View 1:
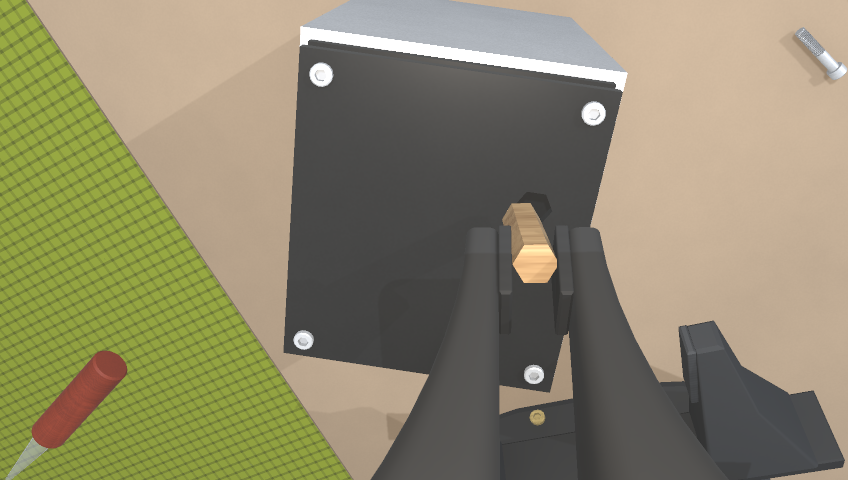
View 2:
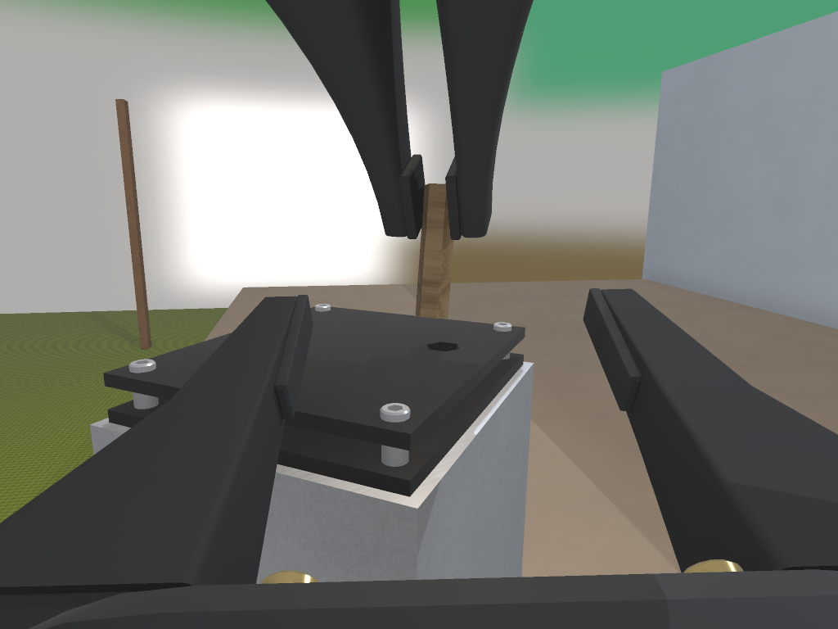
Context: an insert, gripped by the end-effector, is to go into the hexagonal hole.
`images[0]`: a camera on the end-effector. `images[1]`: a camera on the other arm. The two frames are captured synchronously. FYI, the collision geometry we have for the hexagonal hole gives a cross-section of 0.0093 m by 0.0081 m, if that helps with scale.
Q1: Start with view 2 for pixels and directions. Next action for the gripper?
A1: Tilt the insert's back end 3° to the left and 7° nearer to the camera, pivoting on its tip. Turn it 9° clockwise, as seen from its back end. Shift the insert 3 mm to the right and 1 mm nearer to the camera. Then guide it straight in.
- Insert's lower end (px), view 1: (520, 219)
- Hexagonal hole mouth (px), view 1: (533, 208)
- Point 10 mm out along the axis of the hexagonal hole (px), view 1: (536, 224)
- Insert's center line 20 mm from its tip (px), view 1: (529, 243)
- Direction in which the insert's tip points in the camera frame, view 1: [0.05, -0.28, 0.96]
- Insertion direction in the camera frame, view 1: [0.07, -0.40, 0.91]
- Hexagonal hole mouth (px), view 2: (443, 346)
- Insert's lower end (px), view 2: (431, 316)
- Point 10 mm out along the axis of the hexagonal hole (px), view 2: (444, 308)
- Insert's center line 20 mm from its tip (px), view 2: (437, 238)
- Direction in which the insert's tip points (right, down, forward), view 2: [-0.07, 0.99, 0.10]
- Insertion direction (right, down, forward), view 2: [-0.01, 0.98, 0.21]
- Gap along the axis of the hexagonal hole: 8 mm
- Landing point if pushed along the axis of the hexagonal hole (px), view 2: (431, 345)
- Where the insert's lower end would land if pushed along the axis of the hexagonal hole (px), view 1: (519, 207)
